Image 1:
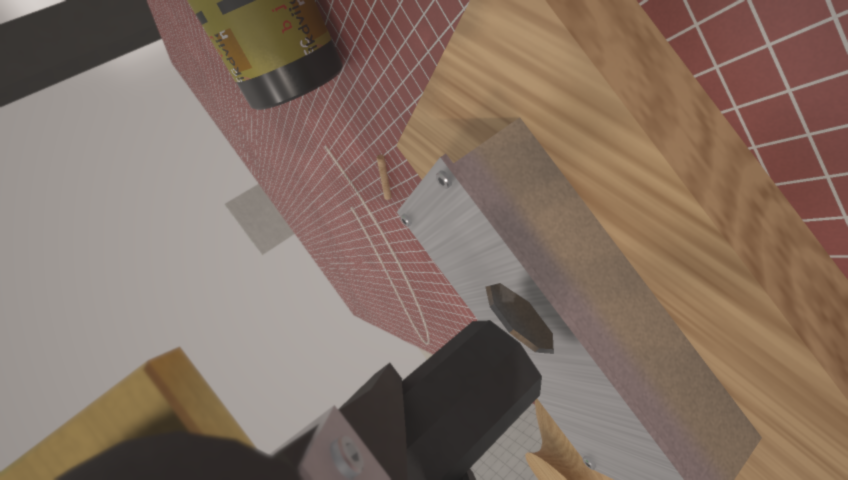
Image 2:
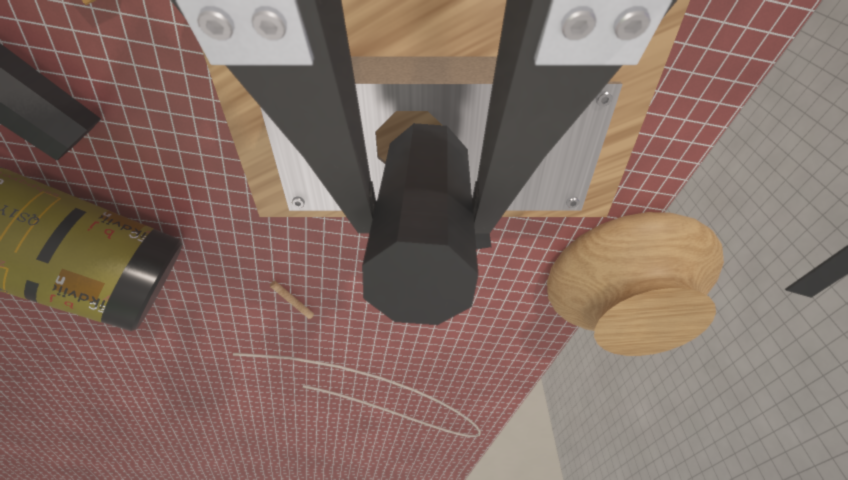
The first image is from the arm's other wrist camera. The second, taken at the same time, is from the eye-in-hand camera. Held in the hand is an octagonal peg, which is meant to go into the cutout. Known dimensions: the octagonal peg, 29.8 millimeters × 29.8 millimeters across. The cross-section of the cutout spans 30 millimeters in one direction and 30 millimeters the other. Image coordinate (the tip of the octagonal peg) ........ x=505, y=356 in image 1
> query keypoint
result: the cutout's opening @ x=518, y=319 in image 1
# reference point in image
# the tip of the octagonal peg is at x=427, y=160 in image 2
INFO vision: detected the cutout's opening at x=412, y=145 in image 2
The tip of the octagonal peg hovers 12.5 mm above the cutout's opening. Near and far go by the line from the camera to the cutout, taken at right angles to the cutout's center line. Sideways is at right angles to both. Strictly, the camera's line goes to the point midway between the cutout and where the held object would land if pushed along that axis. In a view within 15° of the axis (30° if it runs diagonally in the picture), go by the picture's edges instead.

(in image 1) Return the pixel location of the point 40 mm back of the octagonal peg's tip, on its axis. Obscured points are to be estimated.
x=415, y=440
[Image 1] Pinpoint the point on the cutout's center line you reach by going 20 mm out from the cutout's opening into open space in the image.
x=477, y=356
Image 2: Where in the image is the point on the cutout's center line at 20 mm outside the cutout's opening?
x=411, y=172
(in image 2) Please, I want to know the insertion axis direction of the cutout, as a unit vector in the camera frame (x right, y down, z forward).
[0.00, -0.68, 0.73]
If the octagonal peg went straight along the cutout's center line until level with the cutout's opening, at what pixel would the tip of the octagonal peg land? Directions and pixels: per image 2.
x=427, y=143
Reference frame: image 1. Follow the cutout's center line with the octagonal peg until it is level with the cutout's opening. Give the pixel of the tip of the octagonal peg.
x=529, y=333
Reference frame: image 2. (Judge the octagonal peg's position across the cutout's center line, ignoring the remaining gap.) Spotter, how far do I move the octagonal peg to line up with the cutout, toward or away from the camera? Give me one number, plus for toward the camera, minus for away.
-0.7 mm
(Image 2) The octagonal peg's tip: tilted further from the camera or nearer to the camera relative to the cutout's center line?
Further
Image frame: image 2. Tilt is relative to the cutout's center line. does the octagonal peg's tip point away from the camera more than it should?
yes
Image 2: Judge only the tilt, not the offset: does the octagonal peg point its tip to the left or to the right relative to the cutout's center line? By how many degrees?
Right, 2°
